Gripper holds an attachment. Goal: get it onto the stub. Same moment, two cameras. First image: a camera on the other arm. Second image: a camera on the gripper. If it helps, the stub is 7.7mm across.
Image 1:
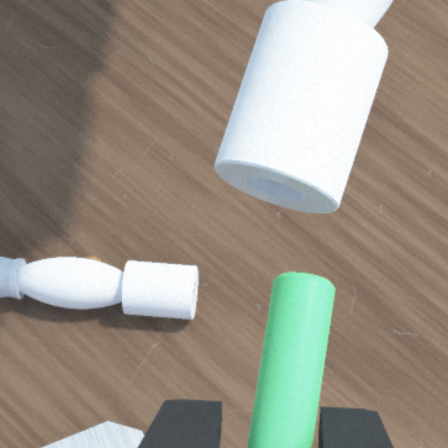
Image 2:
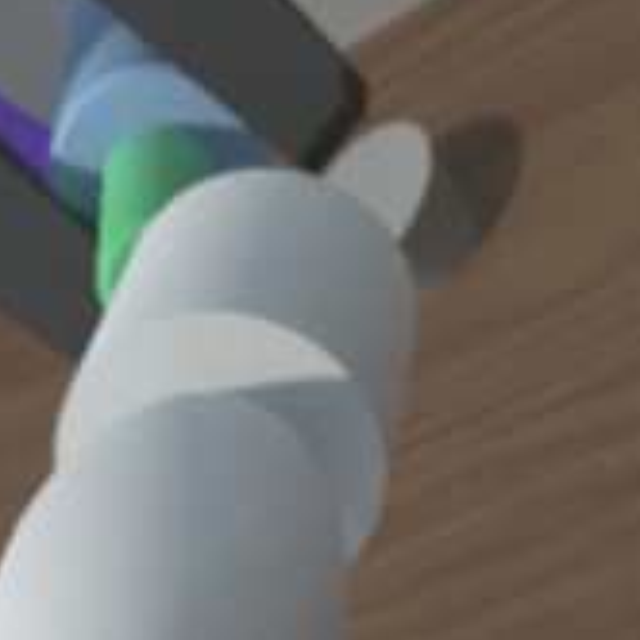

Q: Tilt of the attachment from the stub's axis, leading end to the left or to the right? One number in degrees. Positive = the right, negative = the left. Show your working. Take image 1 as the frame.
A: Leading end at (275, 189)
20 mm back along its center line: (322, 46)
If it were straight, that would be at (298, 46)
The difference has a component of 24.1 px to the right
At about 7.61 px/mm, that's 24.1 / 7.61 = 3.2 mm
Its back end leans asin(3.2 / 20) = 9° that way, so its leading end points to the left
Answer: -9

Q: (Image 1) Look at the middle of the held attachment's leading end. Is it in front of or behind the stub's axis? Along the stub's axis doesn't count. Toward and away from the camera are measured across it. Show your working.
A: Image 1: leading end at (275, 189), stub at (305, 279)
Image 2: leading end at (270, 308), stub at (159, 282)
Let g be the gap along the axis, d the offset away from image 1's camera, and s the offset to the right in image 1
s ≈ -5.4 mm
In image 1 it looks 10.9 mm out along the axis: 0.97 g - 0.23 d - 0.01 s = 10.9
In image 2 it looks 6.3 mm across the axis (right is positive): 0.81 d - 0.59 s = 6.3
Solving: g = 12.1 mm, d = 3.8 mm
Answer: behind

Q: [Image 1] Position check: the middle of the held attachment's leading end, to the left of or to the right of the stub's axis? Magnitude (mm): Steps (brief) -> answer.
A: Leading end at (275, 189), stub at (305, 279)
Gap along the axis ≈ 12.1 mm
Pushed straight on, it lands at (261, 279)
Its miss has a component of 43.5 px to the left
Scale that way ≈ 8.01 px/mm
Offset = 43.5 / 8.01 = 5.4 mm
Answer: left, 5.4 mm

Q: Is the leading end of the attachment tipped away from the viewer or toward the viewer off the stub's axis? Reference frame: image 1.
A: away
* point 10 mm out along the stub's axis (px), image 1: (316, 202)
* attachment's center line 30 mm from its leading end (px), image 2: (194, 542)
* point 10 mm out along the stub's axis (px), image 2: (159, 332)
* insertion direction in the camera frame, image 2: [0.01, -0.41, 0.91]
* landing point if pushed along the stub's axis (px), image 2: (263, 248)

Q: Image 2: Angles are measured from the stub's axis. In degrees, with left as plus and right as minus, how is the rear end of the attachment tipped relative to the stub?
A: +9°

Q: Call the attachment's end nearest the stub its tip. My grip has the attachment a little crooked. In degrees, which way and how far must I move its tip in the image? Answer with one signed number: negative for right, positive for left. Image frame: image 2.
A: 9°

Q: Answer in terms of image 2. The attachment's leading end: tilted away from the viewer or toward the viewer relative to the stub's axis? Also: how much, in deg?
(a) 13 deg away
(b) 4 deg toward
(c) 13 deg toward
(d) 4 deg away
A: b
